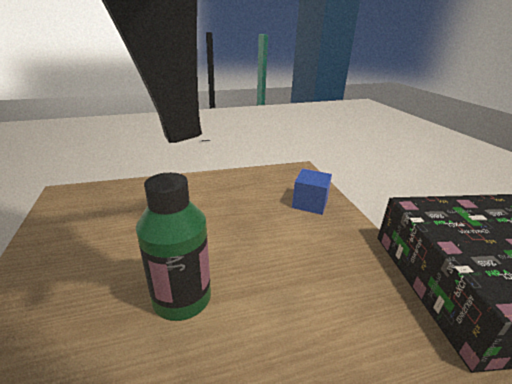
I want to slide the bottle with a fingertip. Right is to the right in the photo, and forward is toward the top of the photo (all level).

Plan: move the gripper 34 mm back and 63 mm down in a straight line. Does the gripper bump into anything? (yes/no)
no
